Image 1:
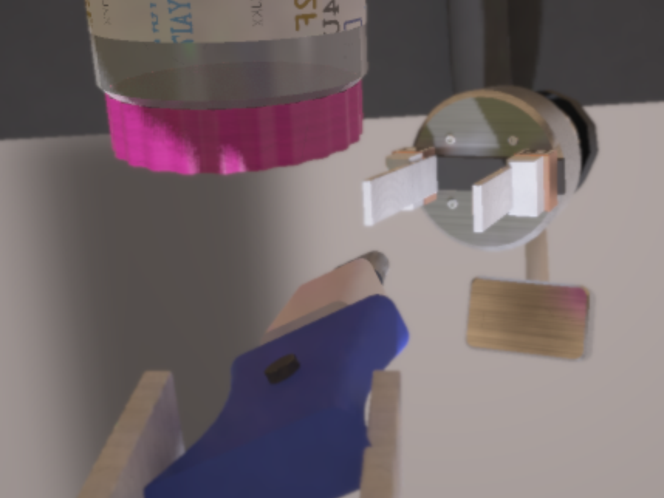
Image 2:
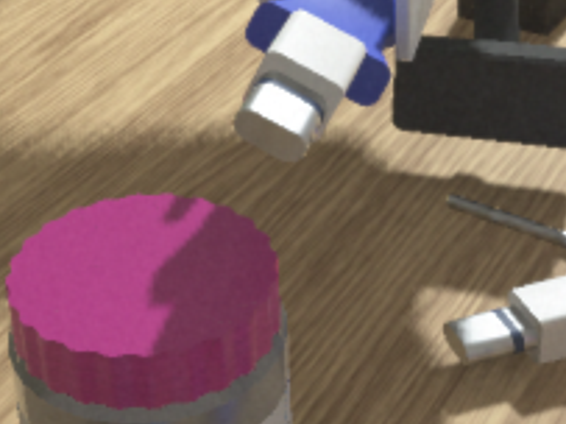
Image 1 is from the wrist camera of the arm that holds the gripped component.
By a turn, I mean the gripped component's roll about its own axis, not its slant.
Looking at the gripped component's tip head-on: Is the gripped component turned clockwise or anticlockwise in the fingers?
Clockwise

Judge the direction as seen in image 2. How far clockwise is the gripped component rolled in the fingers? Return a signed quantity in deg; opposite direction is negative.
26
